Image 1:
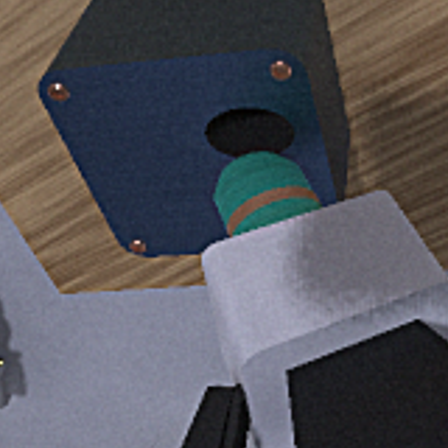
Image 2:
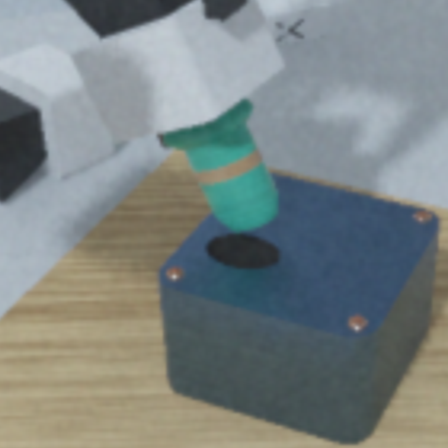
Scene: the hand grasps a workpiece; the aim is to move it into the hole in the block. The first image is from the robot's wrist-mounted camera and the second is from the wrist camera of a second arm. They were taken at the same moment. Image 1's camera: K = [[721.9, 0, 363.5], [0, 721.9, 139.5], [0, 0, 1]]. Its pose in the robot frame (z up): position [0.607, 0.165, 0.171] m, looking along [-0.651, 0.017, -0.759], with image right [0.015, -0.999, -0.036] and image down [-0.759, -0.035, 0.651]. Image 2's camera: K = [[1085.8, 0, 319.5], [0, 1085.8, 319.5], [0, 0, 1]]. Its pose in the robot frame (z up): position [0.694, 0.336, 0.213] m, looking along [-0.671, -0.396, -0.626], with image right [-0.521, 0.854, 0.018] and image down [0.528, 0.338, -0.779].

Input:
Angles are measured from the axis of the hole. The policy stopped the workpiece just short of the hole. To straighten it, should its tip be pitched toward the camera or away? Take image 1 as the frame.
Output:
Its tip should be pitched toward the camera.
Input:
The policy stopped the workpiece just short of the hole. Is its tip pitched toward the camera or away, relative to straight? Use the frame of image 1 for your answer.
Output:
Its tip is pitched away from the camera.
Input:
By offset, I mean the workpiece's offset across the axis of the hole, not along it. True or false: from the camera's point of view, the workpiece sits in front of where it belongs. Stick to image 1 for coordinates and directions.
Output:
False
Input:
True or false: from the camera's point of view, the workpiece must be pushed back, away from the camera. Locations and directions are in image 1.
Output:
False
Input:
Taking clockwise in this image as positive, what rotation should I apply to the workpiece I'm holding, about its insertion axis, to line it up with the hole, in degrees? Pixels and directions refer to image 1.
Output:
-7.9°
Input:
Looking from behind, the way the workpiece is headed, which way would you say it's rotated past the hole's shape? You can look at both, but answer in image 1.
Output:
Clockwise.
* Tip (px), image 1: x=251, y=172
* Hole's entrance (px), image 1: x=249, y=134
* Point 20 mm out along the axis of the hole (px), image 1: x=235, y=194
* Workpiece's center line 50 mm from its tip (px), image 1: x=334, y=336
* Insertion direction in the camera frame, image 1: [0.04, -0.65, 0.76]
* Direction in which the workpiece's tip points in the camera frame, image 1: [-0.42, -0.58, 0.70]
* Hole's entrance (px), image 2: x=243, y=251
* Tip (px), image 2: x=253, y=220
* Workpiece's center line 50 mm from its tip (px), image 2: x=174, y=49
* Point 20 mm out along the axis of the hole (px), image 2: x=240, y=188
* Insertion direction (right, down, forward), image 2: [-0.02, 0.78, 0.63]
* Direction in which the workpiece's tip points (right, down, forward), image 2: [0.38, 0.83, 0.40]
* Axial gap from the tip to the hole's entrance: 0.60 cm
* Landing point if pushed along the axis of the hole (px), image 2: x=254, y=238
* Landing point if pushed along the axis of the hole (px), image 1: x=255, y=154
